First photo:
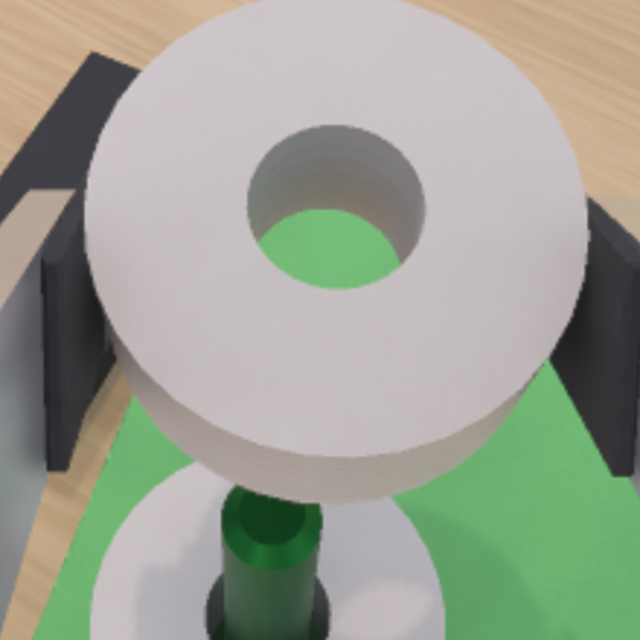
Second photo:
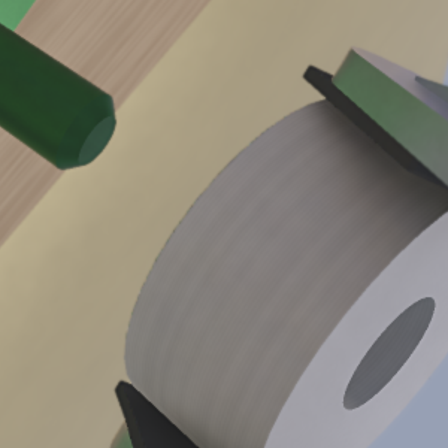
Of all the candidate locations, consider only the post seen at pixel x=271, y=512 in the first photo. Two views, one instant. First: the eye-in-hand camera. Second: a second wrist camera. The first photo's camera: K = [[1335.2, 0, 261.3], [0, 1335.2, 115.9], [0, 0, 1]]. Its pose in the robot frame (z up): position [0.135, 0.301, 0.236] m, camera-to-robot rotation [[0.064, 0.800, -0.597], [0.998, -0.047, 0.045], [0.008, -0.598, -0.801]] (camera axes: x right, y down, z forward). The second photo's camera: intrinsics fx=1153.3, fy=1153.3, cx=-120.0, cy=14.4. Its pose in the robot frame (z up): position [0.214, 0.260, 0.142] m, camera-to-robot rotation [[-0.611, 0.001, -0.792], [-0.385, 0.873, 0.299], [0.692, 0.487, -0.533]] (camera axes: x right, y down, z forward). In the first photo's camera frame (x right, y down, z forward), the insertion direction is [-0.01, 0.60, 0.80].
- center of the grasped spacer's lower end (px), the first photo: [325, 280]
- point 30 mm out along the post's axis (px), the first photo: [276, 396]
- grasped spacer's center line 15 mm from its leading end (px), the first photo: [332, 227]
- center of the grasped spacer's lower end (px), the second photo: [252, 249]
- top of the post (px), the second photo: [97, 141]
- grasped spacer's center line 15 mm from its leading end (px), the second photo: [349, 323]
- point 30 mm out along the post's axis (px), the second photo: [309, 286]
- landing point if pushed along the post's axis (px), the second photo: [136, 170]
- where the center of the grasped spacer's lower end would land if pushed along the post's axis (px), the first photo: [317, 359]
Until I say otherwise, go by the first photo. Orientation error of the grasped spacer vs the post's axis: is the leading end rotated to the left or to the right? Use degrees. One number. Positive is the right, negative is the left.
-1
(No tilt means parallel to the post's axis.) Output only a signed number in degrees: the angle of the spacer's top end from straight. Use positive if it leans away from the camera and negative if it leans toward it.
-9
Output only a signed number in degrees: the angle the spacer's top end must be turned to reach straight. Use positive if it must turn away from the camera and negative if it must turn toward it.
9
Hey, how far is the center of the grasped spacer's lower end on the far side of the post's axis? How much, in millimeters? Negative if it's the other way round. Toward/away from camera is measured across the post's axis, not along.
19.1
